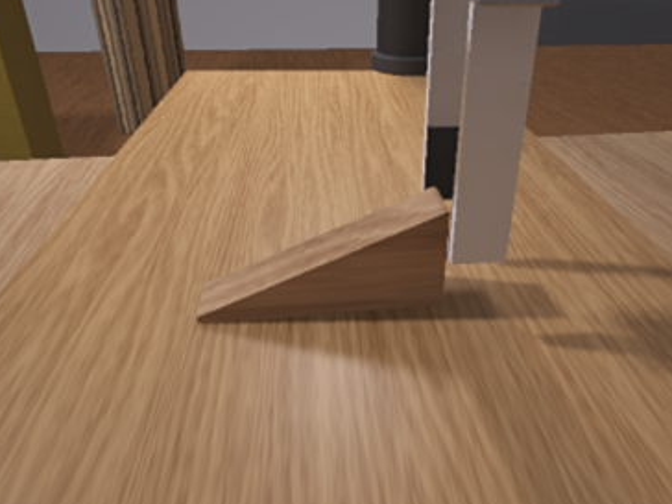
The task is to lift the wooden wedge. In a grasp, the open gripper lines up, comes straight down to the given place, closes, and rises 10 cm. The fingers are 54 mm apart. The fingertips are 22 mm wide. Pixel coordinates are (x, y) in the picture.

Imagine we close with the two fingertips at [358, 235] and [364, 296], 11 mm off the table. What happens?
It's held firmly, and lifts cleanly.
